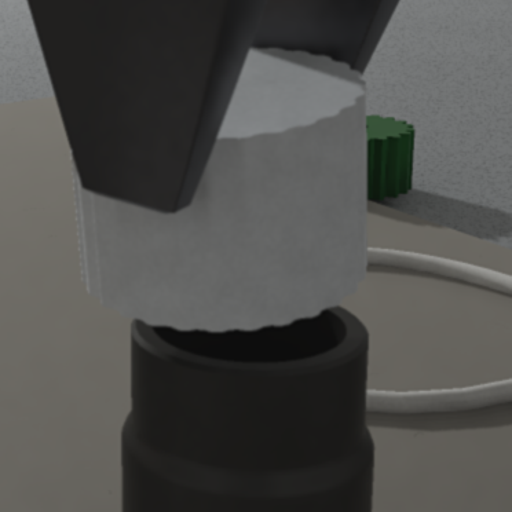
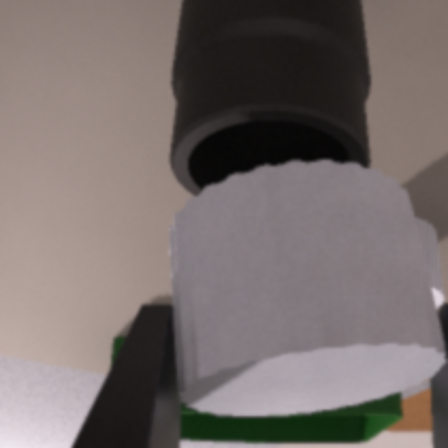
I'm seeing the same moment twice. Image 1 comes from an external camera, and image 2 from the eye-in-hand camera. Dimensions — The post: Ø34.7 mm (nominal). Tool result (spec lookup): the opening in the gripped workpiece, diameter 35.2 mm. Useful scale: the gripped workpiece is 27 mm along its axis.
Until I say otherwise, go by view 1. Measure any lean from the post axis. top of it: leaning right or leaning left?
left
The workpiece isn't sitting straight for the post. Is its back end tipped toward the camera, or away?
Toward
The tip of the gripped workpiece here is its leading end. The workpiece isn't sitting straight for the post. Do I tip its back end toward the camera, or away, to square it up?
Away
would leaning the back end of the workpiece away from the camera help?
yes
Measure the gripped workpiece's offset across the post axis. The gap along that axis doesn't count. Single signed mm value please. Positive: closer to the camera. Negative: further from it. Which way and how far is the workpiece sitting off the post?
2
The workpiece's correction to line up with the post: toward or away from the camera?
Away
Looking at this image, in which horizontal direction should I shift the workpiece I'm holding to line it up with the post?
To the right.
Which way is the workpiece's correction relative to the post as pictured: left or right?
Right
